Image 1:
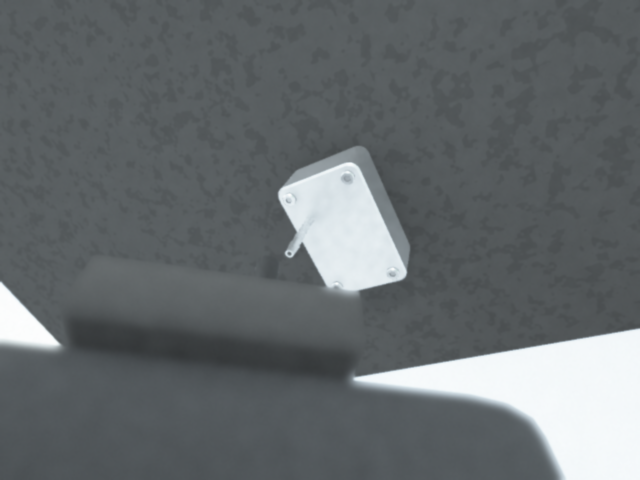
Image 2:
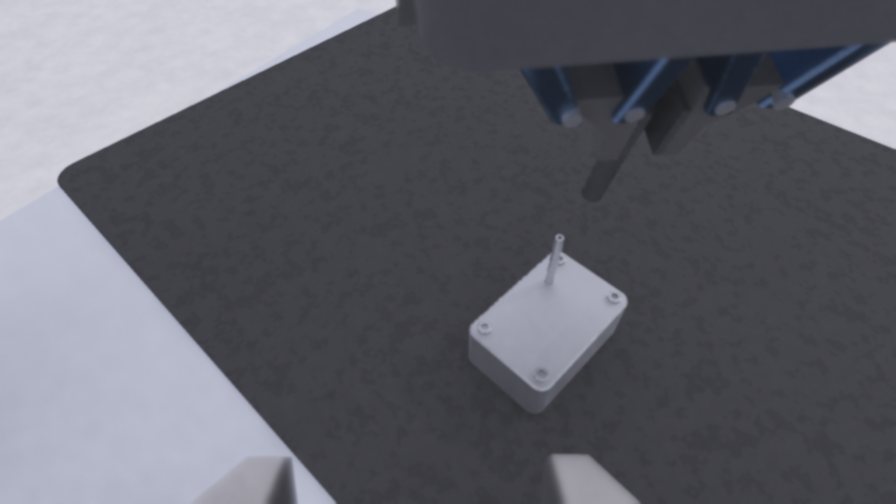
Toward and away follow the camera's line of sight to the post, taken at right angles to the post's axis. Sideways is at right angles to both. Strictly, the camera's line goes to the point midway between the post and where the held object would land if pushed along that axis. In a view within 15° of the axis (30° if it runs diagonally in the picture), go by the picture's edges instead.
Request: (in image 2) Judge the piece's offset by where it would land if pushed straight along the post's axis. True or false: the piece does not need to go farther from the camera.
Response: True
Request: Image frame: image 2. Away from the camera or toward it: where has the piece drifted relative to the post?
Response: Away from it
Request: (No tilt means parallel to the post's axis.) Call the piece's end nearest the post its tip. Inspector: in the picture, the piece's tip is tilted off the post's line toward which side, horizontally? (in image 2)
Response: Left
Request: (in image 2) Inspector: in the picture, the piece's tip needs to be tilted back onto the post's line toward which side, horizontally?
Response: Right
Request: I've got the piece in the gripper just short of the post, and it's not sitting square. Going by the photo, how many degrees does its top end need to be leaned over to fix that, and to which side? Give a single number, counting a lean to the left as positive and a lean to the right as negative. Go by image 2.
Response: 7°
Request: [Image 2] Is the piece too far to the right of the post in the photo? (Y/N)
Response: Y
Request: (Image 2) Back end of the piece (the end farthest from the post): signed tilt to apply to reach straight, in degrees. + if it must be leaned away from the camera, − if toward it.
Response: 13°
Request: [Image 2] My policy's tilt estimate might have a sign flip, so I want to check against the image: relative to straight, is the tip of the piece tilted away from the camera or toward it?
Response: The tip is tilted away from the camera.
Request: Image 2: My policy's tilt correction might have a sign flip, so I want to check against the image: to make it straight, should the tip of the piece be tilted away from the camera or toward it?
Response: The tip should be tilted toward the camera.
